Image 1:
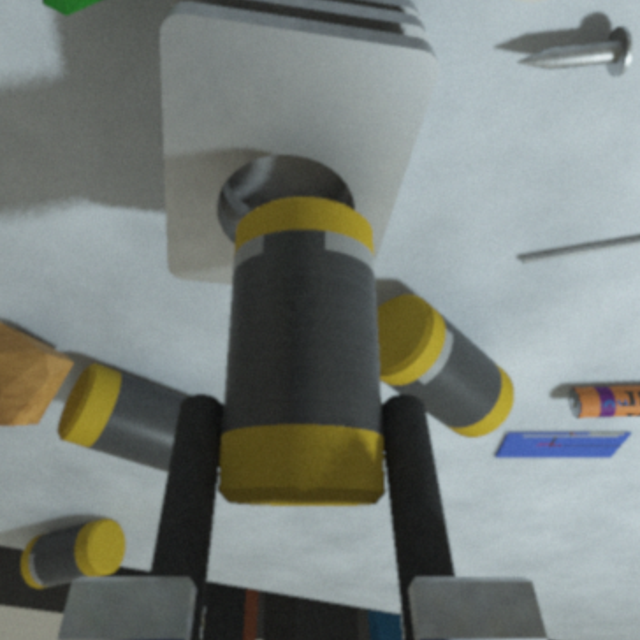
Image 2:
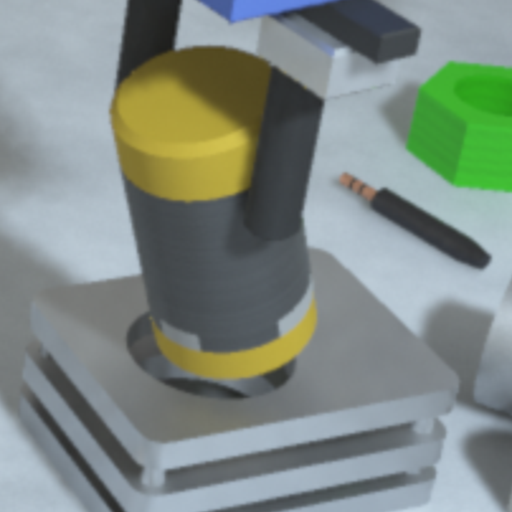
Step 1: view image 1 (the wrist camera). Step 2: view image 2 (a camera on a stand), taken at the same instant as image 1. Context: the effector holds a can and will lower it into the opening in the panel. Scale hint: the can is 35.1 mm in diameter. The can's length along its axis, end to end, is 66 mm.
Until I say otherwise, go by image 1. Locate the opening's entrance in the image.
[286, 214]
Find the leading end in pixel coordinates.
[304, 229]
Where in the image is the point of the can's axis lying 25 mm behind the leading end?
[303, 320]
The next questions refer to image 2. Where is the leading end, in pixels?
[236, 327]
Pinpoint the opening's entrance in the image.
[210, 349]
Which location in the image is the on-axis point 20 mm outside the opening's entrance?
[224, 273]
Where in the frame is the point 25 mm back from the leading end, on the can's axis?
[221, 243]
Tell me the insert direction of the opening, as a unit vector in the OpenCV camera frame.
[-0.07, 0.85, 0.51]
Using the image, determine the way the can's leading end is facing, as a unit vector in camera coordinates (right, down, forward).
[0.23, 0.74, 0.63]
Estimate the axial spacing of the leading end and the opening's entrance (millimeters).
8
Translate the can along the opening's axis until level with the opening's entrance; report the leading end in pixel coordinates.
[230, 359]
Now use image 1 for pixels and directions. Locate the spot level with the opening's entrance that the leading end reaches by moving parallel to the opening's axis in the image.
[304, 209]
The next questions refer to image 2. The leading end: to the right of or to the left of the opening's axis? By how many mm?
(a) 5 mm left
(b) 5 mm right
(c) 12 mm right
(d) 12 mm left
b
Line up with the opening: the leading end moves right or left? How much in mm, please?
5 mm left
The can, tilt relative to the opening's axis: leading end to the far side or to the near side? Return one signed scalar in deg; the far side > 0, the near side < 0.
13
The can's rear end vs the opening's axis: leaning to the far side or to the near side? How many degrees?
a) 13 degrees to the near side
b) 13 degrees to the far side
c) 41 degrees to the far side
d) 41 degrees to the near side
a
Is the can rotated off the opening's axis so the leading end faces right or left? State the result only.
right
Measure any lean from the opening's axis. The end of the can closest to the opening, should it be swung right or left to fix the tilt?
It should be swung left.
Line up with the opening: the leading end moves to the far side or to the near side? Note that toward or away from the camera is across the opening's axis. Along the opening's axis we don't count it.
far side
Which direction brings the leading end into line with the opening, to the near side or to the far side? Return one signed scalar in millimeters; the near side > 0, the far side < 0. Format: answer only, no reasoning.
-3
